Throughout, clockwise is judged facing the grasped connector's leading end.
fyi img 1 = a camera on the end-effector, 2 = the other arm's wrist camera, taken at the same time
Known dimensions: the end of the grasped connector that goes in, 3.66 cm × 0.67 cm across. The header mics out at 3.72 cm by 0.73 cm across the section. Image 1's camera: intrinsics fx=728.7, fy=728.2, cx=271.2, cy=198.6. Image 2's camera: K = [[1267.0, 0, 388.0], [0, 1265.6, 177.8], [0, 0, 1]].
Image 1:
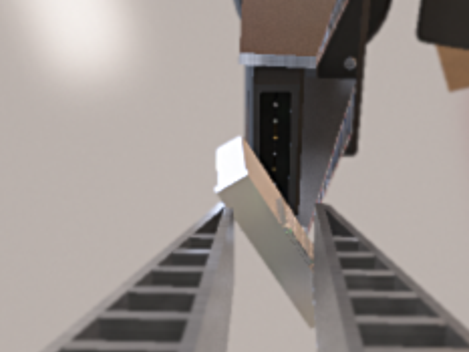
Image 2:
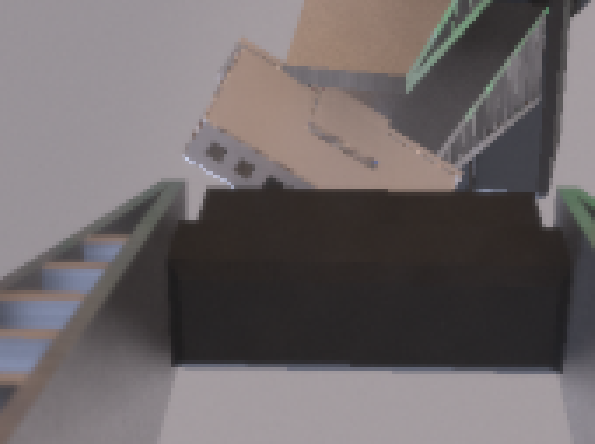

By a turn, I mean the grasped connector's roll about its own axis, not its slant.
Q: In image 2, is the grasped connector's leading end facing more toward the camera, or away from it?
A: Toward
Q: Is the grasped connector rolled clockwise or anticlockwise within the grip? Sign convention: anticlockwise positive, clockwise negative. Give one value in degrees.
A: -31
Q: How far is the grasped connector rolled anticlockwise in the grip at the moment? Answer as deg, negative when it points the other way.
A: -31
